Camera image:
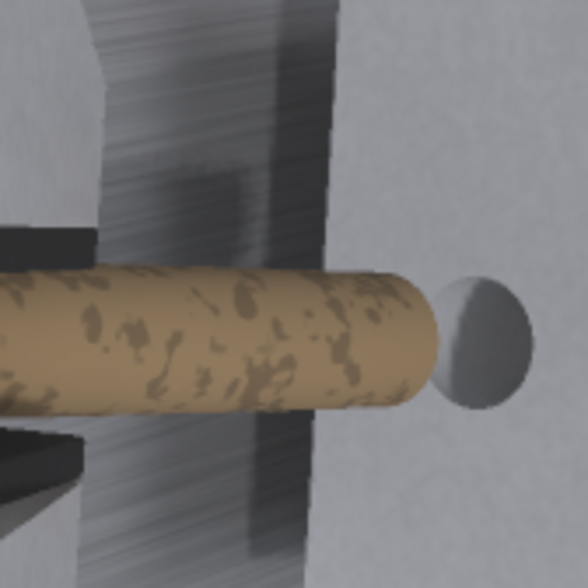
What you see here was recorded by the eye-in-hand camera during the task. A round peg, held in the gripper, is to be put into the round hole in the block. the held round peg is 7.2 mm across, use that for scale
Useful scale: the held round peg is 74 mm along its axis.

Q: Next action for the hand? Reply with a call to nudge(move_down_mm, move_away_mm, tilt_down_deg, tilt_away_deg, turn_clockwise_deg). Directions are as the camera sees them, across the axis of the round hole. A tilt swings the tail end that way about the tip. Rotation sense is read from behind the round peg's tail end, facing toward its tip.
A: nudge(0.1, 0.0, 0, 0, 0)
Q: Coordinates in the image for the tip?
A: (382, 339)
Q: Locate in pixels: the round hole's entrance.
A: (475, 342)
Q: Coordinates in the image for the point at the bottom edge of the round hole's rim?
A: (476, 409)
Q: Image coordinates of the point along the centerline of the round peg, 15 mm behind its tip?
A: (192, 339)
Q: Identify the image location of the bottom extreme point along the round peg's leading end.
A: (382, 407)
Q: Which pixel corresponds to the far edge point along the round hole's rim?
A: (420, 342)
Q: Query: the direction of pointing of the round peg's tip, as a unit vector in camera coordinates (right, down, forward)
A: [0.78, 0.05, 0.62]
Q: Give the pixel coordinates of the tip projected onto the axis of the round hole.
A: (382, 341)
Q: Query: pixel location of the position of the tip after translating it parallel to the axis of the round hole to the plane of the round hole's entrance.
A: (475, 340)
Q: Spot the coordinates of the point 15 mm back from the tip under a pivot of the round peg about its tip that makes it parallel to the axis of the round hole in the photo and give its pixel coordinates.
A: (191, 337)
